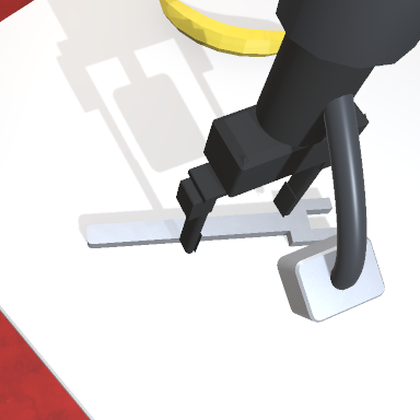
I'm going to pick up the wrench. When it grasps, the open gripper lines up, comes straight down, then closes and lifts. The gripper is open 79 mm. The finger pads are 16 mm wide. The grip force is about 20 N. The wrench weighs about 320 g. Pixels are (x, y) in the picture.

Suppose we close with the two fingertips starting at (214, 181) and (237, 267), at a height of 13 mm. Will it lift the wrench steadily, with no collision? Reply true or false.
false
